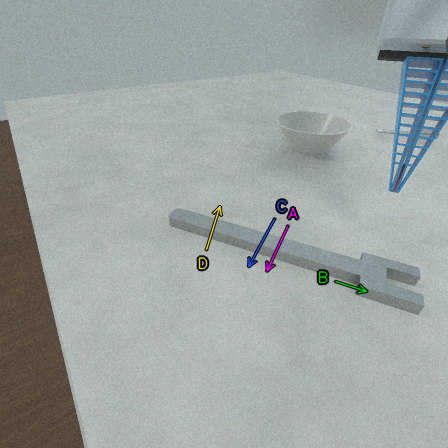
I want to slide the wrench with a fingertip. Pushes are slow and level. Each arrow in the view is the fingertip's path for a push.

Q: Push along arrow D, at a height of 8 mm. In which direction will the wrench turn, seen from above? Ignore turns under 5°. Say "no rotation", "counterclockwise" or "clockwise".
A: clockwise
